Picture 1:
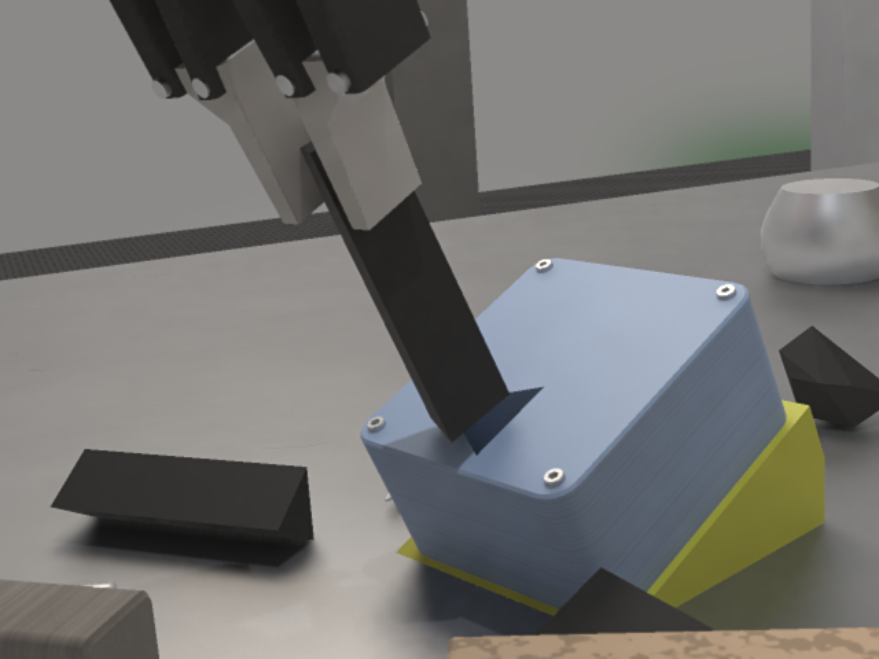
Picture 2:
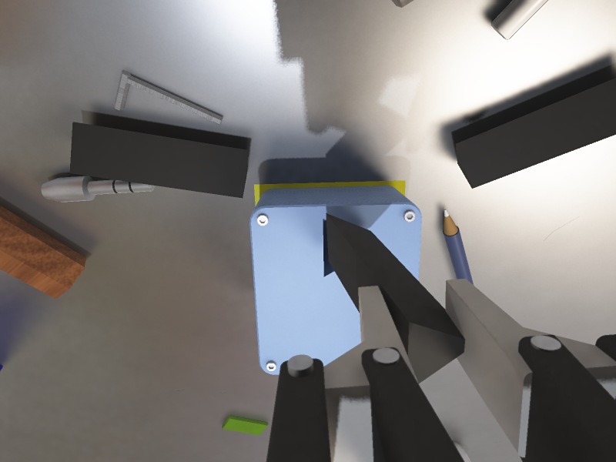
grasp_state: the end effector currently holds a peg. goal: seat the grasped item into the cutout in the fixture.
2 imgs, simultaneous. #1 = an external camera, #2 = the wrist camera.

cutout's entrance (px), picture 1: (488, 414)
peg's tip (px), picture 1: (464, 418)
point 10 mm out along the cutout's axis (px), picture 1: (473, 381)
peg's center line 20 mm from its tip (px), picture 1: (427, 342)
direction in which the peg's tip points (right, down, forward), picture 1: [0.42, 0.87, 0.27]
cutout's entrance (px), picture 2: (341, 247)
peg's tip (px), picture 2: (341, 235)
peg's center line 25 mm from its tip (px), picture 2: (364, 264)
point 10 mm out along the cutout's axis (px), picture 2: (343, 256)
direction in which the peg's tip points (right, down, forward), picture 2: [-0.22, -0.38, 0.90]
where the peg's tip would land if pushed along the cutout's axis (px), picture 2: (340, 232)
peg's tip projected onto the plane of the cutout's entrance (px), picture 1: (470, 432)
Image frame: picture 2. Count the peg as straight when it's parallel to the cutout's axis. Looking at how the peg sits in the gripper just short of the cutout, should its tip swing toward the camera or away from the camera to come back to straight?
Its tip should swing 9.7° away from the camera.
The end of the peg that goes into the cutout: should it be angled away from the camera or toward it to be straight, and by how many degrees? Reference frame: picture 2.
Away from the camera, 9.7°
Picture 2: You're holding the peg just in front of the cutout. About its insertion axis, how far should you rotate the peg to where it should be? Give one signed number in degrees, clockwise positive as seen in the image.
+3.5°
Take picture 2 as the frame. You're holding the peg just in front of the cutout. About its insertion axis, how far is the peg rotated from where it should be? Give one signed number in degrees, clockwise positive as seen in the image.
-3.5°
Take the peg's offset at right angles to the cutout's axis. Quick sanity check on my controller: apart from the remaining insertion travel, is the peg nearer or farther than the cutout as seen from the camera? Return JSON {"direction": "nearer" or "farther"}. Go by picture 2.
{"direction": "nearer"}
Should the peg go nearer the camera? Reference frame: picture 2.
No
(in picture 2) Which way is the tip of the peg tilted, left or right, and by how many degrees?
Left, 9.8 degrees
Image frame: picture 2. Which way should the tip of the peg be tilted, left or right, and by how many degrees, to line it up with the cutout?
Right, 9.8 degrees
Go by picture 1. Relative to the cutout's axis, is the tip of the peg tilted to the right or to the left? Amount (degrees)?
1.1° right
